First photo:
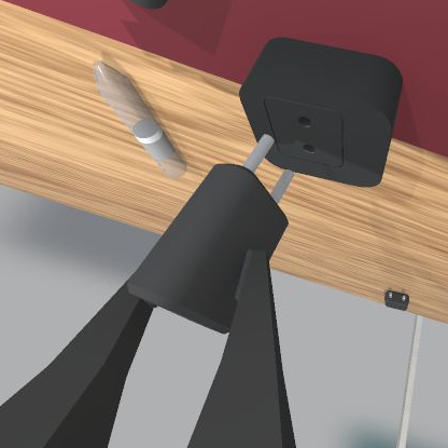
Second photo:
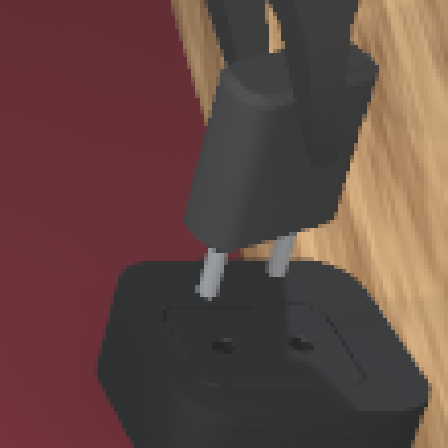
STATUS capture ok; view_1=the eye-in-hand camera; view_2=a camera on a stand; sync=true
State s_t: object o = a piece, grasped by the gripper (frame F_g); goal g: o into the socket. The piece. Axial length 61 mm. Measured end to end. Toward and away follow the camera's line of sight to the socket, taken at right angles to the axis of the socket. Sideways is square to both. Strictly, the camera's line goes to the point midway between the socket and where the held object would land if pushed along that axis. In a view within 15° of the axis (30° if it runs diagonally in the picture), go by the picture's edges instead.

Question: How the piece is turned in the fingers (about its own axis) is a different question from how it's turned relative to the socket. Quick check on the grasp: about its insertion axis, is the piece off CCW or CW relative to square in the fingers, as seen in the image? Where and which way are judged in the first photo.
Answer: CCW
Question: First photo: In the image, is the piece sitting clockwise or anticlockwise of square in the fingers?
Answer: anticlockwise
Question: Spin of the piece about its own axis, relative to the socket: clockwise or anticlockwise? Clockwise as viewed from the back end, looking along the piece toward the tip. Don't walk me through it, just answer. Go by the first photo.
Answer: anticlockwise
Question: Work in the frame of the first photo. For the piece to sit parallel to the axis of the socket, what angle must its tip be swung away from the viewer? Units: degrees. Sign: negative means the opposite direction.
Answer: -1
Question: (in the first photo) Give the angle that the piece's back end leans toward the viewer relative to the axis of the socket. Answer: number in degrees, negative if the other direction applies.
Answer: 1
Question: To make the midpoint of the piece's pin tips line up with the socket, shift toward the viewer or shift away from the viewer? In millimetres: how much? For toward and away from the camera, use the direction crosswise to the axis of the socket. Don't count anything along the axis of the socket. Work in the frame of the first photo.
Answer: away, 10 mm
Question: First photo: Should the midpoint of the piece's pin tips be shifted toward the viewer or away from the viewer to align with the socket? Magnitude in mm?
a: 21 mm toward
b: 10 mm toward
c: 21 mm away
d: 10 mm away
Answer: d
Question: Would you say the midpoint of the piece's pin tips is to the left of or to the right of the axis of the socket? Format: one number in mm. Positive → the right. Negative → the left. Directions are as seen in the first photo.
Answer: -7
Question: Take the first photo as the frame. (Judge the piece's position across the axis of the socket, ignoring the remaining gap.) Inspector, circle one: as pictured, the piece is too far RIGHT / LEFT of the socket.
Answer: Left
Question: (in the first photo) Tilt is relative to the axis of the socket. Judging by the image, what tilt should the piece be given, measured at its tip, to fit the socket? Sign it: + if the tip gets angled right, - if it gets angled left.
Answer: -7°
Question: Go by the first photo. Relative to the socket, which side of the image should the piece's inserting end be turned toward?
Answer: Left
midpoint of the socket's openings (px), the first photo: (307, 136)
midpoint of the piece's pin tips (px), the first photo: (280, 155)
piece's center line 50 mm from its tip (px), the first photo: (203, 279)
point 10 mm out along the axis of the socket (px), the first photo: (299, 154)
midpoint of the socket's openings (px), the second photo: (263, 344)
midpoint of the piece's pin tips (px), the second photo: (241, 283)
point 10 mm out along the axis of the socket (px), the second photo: (273, 309)
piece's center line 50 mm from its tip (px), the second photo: (289, 106)
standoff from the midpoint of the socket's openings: 20 mm
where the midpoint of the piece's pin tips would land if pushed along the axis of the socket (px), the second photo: (221, 353)
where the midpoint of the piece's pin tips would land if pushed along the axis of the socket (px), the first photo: (296, 117)
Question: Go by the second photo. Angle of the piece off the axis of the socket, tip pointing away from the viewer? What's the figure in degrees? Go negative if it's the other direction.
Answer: 7
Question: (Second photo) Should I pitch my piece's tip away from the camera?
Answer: No.
